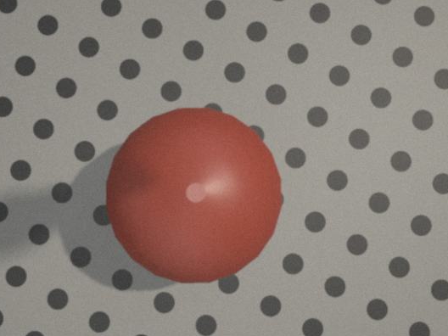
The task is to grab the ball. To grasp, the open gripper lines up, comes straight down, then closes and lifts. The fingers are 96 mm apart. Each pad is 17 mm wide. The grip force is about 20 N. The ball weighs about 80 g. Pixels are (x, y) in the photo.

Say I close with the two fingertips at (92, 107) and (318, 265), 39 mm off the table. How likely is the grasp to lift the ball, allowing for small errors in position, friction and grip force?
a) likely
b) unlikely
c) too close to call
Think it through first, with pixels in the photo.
Way in: clear.
The fingers overlap it by 24 mm from their tips.
Width at the pads: 60 mm
Once gripped, the pads press on it about 10° from head-on.
Weight: about 80 g
Center of mass: (193, 195), 4 mm horizontally from the middle of where it's gripped
The pads can hold that.
Answer: a
